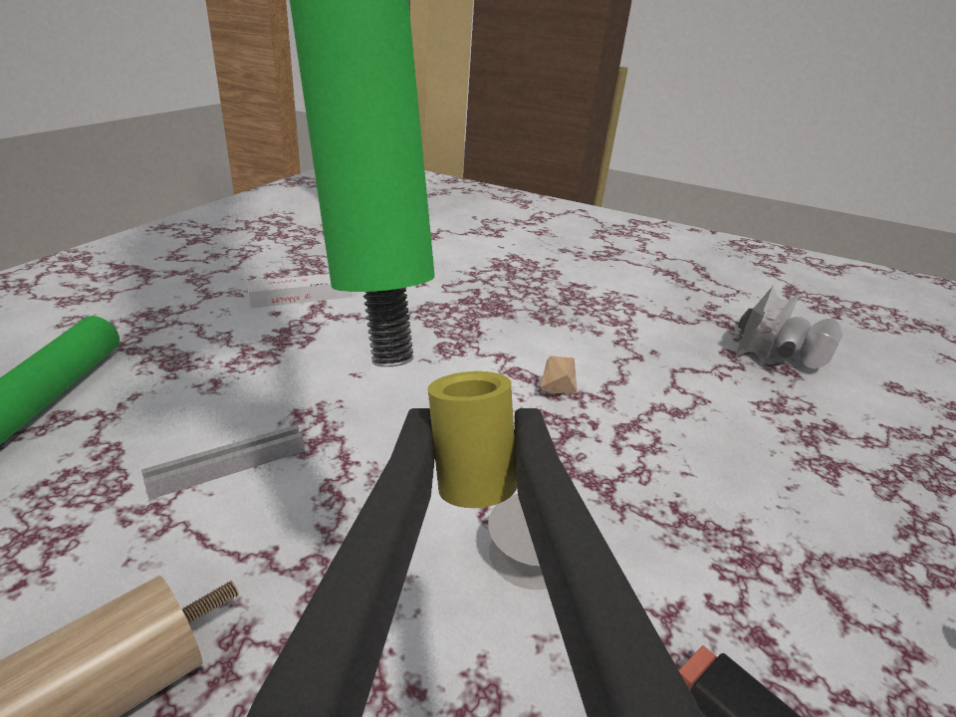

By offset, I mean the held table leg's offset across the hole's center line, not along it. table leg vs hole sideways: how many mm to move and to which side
16.0 mm, right
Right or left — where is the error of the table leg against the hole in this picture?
Left
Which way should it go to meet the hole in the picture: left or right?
Right
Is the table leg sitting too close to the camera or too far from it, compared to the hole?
Too far
